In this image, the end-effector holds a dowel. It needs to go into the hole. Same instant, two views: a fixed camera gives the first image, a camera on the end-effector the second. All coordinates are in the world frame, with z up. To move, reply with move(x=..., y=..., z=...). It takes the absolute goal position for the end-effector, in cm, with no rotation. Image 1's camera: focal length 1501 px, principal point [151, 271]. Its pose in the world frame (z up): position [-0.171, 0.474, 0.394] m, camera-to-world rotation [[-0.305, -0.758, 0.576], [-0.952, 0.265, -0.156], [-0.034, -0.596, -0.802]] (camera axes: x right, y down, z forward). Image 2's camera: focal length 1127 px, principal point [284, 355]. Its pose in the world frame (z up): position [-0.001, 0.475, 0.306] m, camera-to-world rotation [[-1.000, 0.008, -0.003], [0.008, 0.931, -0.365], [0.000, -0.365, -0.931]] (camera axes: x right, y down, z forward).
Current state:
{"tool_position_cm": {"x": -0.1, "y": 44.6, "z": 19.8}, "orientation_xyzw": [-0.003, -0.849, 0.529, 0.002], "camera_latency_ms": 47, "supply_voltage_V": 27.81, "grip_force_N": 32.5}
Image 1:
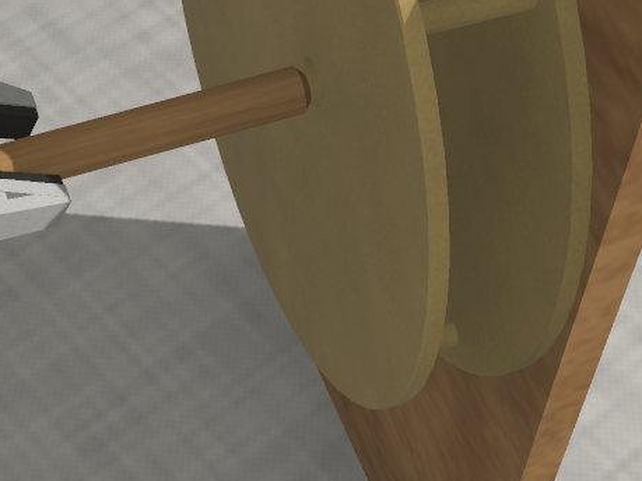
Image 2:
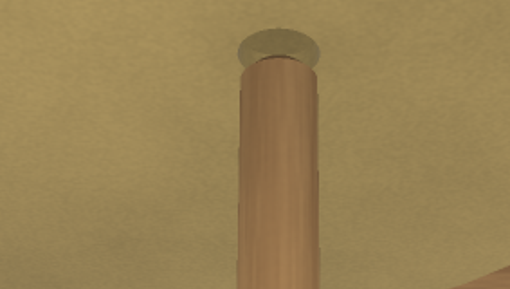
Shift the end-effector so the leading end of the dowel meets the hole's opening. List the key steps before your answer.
Now at {"x": -0.1, "y": 44.6, "z": 19.8}
Move by {"x": 0.0, "y": -0.1, "z": 0.1}
x: -0.1 + 0.0 = -0.1
y: 44.6 - 0.1 = 44.5
z: 19.8 + 0.1 = 19.9
Answer: move(x=-0.1, y=44.5, z=19.9)
